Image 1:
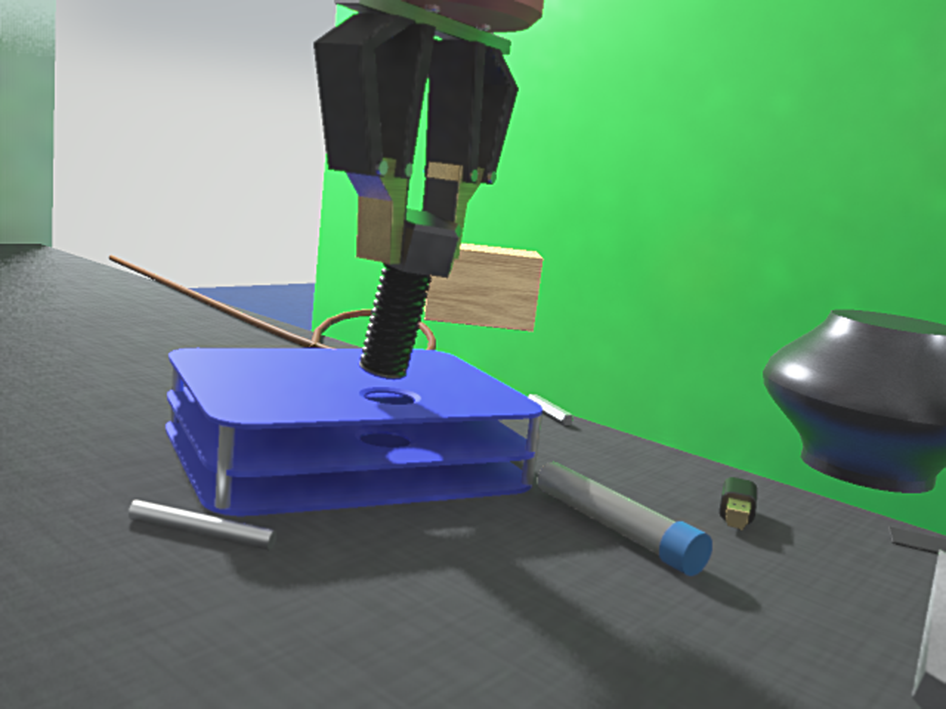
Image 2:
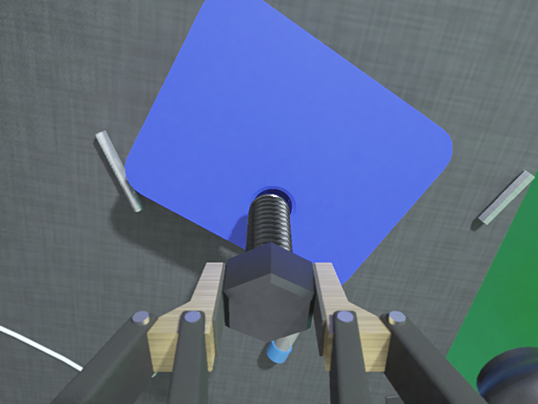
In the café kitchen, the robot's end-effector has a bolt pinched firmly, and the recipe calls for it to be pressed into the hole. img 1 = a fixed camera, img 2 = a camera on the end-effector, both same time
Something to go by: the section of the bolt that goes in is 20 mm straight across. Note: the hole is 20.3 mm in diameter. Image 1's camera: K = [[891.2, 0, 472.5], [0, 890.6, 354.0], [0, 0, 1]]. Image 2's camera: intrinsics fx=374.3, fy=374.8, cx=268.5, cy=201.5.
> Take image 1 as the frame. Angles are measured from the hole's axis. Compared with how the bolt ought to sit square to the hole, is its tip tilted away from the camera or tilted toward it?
Away from the camera
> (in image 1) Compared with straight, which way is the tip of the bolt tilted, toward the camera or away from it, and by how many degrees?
Away from the camera, 5.8°
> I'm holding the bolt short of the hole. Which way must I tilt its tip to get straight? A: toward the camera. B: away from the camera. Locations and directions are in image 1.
A
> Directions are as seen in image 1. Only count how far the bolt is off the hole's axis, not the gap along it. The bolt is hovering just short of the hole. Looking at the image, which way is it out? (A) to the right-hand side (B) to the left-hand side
B
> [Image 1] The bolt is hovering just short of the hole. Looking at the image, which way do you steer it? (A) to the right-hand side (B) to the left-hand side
A
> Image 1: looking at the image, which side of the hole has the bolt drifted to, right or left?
left
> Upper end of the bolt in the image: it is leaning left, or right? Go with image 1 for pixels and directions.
right
